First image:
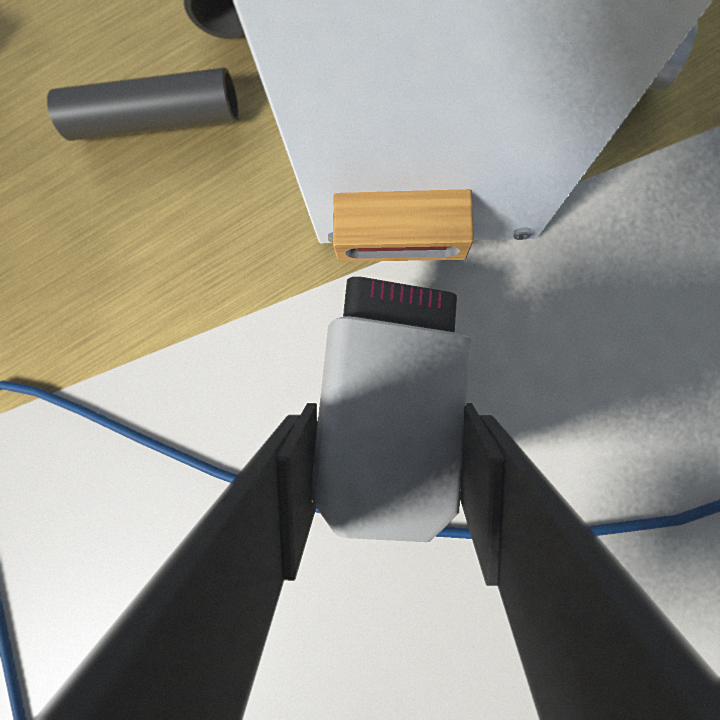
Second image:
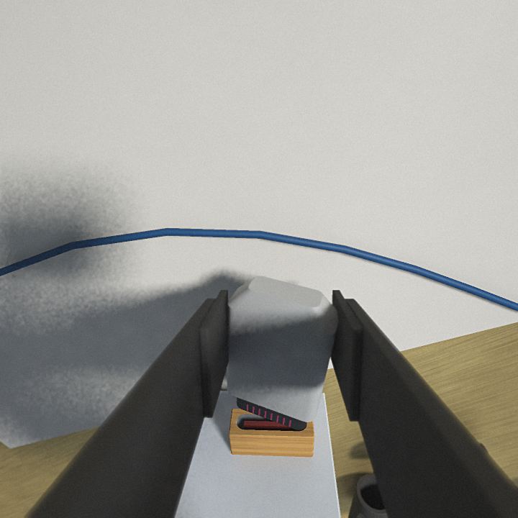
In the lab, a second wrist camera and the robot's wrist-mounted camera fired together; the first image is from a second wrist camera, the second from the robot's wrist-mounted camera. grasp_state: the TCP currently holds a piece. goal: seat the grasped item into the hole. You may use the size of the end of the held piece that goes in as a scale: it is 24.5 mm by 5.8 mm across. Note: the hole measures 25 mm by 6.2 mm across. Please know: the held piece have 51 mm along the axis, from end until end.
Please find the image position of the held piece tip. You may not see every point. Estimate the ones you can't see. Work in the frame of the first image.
(402, 287)

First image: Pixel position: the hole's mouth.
(401, 252)

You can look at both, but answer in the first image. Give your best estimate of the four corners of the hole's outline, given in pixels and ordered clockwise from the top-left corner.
(344, 248), (460, 246), (456, 256), (347, 258)

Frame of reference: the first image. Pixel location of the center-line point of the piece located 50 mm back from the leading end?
(381, 530)

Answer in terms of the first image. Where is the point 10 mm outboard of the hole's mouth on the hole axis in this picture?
(402, 296)

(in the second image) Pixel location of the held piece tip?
(270, 412)

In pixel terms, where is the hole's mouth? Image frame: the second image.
(271, 422)

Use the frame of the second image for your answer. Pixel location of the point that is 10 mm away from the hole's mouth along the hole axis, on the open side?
(271, 404)

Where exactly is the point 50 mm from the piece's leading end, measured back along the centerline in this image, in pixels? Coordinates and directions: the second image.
(285, 294)

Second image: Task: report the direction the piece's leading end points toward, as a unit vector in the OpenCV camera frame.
[-0.05, 0.84, 0.53]

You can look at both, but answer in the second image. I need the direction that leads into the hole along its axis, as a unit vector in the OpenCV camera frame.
[0.04, 0.85, 0.53]

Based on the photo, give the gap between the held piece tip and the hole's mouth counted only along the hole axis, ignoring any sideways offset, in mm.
8.7 mm

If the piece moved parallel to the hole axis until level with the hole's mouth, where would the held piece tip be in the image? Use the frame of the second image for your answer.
(271, 428)

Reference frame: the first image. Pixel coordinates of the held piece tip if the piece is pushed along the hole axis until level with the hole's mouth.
(402, 248)

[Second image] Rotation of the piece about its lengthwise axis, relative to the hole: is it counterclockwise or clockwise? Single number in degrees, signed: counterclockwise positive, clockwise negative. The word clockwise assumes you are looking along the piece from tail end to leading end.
-18

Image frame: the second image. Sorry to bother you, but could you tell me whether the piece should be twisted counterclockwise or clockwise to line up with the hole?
Counterclockwise

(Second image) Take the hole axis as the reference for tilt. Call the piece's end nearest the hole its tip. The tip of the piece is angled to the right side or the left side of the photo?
It is angled to the left side.

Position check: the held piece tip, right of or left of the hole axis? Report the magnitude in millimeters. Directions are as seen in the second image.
Left, 0.2 mm

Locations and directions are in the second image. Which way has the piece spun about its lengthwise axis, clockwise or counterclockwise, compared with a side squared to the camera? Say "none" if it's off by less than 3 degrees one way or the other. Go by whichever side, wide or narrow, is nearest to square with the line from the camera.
Clockwise

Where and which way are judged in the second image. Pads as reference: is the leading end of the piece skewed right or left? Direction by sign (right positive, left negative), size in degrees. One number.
-5

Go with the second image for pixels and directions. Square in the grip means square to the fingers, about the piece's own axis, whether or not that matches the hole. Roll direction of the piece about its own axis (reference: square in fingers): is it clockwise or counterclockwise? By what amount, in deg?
Clockwise, 18 degrees
